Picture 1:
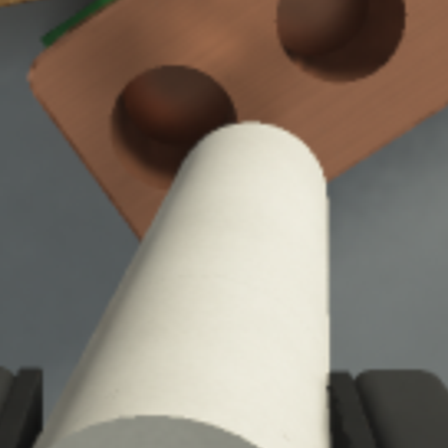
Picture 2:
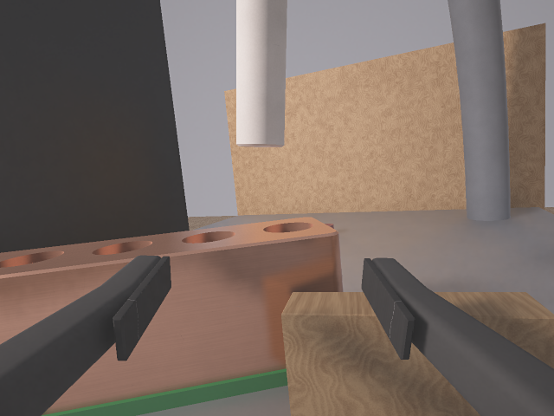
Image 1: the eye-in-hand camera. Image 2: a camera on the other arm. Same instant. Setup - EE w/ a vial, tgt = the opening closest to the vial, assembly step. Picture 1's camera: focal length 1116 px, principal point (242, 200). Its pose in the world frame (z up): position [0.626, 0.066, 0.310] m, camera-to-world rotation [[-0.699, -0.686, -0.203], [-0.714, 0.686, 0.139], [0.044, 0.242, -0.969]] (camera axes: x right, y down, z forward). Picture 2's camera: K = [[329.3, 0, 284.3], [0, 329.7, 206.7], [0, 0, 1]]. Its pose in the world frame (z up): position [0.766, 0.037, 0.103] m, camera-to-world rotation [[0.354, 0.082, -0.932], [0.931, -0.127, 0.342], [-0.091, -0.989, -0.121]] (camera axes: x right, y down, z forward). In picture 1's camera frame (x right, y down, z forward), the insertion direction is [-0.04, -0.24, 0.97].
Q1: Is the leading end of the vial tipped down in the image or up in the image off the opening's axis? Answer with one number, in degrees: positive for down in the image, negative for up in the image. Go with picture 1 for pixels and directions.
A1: -1
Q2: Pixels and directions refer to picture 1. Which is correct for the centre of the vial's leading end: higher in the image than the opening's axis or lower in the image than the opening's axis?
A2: Lower
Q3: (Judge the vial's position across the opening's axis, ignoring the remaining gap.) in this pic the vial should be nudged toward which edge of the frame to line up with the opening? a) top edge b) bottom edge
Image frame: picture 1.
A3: a
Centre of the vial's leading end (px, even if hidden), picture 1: (251, 194)
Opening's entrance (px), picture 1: (174, 128)
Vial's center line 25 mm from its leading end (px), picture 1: (241, 235)
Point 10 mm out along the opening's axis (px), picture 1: (173, 137)
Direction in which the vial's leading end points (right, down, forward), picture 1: [0.07, -0.26, 0.96]
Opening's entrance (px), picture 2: (288, 227)
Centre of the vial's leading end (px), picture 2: (260, 146)
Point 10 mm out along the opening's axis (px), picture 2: (286, 209)
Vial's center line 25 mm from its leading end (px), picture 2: (260, 100)
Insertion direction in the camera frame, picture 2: [0.09, 0.99, 0.12]
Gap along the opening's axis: 45.6 mm
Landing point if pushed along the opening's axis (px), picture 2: (268, 226)
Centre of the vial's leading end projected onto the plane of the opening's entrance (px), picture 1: (240, 145)
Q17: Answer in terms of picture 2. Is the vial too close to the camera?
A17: No.
